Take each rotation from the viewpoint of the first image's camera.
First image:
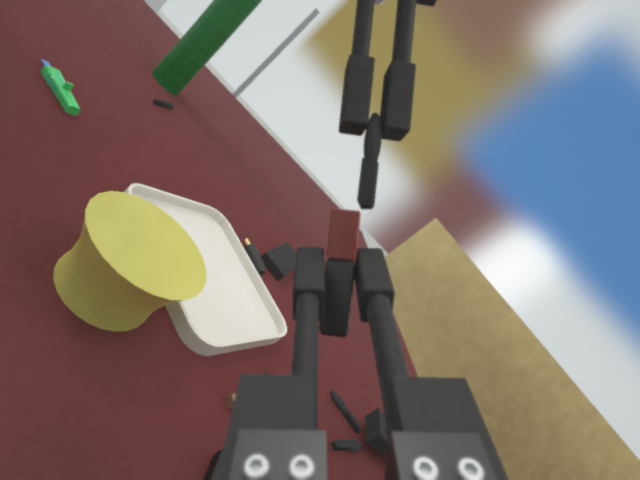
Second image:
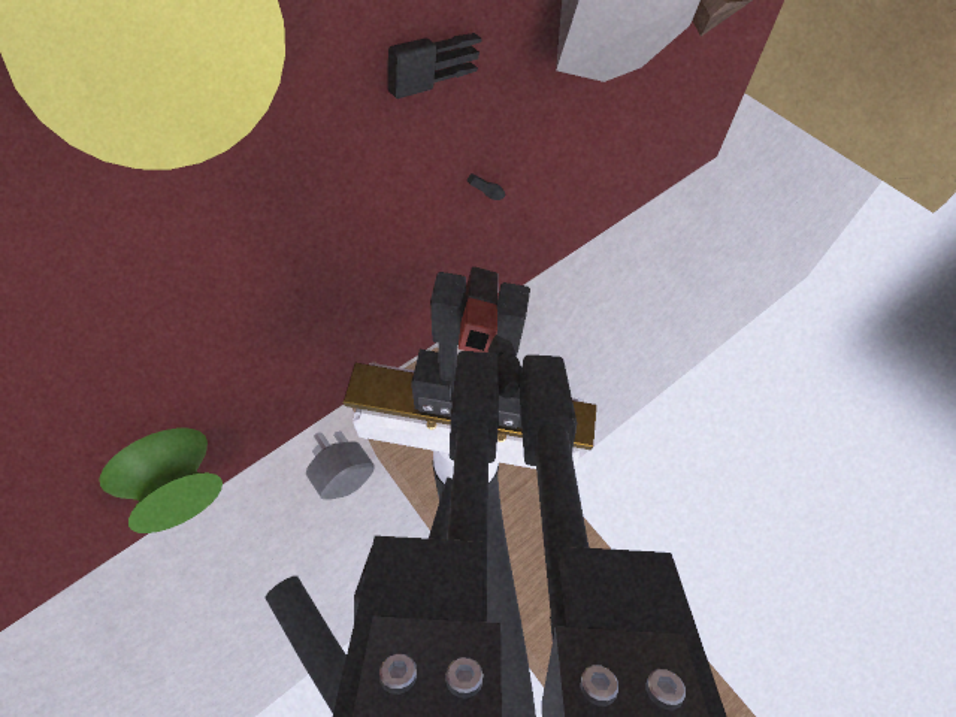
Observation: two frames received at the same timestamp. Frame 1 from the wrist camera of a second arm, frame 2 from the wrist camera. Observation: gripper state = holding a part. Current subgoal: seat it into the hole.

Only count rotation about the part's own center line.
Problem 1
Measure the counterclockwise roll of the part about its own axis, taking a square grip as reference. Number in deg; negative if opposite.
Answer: +23.3
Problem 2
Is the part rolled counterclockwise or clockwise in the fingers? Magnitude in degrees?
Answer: counterclockwise, 23.3°
